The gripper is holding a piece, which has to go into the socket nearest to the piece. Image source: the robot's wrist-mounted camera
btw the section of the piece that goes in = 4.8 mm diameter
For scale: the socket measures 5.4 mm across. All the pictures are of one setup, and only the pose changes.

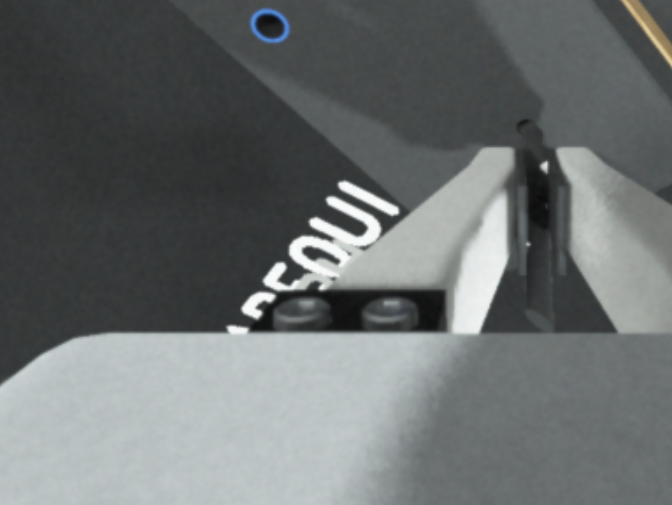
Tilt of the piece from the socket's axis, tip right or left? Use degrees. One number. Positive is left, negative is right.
-0.4

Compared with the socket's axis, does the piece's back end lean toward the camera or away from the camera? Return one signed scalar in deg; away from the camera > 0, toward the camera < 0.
0.9

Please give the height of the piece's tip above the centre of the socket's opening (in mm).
2 mm

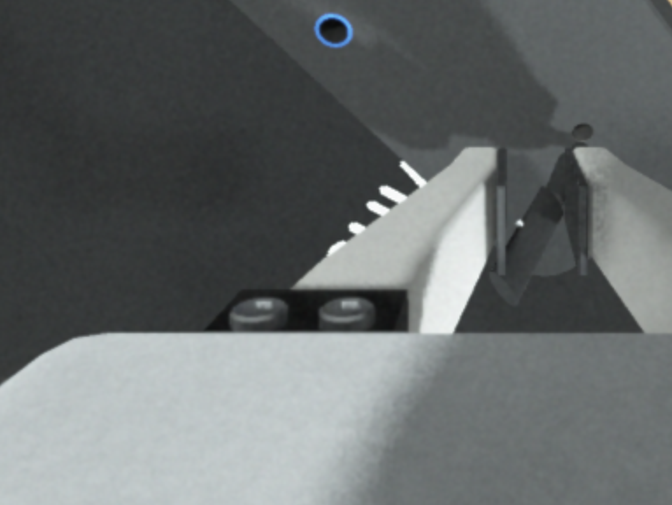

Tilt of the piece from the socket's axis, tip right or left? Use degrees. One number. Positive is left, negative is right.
-17.4

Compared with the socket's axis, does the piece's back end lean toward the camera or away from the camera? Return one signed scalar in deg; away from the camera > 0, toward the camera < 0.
-12.0

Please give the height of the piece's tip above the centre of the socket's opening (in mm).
4 mm

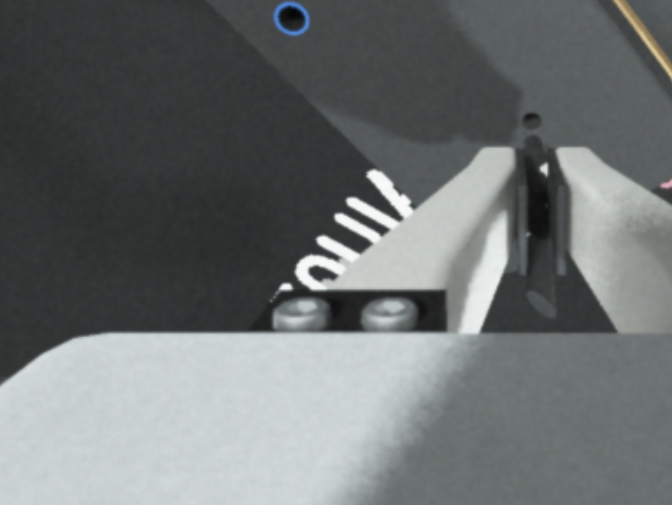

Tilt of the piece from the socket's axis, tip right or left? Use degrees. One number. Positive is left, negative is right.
0.0

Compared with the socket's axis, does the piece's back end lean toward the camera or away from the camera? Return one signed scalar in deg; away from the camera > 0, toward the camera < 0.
0.0

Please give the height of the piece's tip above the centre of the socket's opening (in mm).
11 mm
